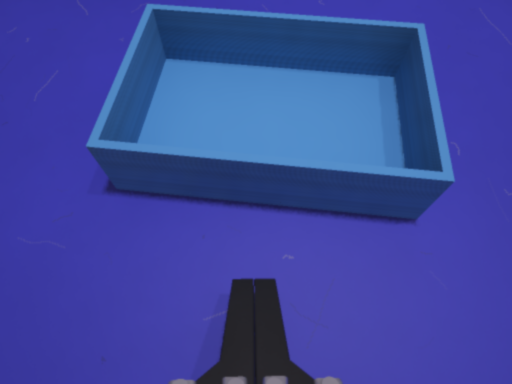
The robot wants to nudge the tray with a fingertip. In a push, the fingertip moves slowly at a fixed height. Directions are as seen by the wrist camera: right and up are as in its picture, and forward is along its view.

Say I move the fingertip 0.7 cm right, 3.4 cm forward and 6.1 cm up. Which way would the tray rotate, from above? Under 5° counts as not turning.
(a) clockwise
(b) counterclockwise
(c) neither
c
